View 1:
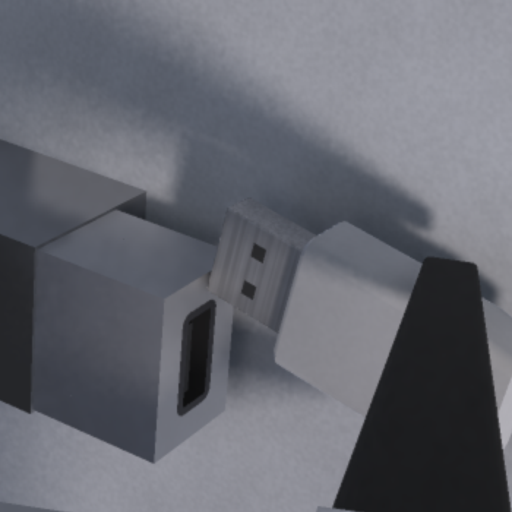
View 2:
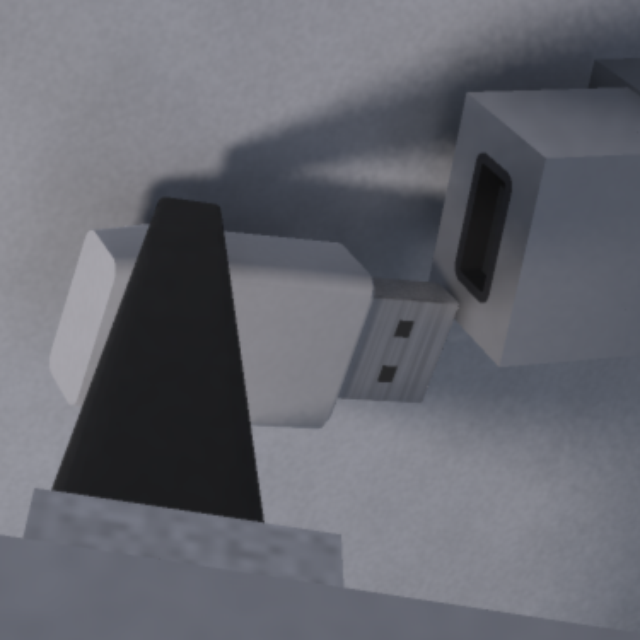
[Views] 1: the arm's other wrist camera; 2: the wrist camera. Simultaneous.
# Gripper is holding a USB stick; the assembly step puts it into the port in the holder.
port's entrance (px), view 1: (196, 357)
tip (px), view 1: (226, 243)
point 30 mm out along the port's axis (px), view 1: (411, 444)
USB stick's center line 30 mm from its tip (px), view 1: (435, 365)
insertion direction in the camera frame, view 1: [-0.87, -0.27, 0.42]
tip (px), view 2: (431, 343)
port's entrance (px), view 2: (482, 227)
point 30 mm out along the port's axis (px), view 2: (201, 244)
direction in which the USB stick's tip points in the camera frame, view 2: [0.91, 0.13, 0.41]
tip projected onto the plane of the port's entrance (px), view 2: (441, 342)
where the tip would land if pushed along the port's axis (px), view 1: (218, 240)

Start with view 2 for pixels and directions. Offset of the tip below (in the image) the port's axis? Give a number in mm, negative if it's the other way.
11.2

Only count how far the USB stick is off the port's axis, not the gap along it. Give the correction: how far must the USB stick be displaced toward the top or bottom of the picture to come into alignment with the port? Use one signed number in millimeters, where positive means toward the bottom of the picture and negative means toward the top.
-11.2 mm

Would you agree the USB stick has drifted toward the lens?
No

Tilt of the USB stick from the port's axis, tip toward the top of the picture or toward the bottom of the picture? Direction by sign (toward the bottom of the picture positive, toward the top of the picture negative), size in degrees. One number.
7

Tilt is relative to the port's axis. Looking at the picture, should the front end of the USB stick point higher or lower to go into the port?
higher

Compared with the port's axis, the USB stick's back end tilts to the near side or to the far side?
near side

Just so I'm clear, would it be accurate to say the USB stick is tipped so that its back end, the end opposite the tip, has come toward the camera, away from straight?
Yes

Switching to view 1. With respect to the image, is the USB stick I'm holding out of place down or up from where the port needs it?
up

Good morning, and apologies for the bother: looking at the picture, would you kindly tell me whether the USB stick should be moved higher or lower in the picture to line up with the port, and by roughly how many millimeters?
Lower, by 14.2 mm
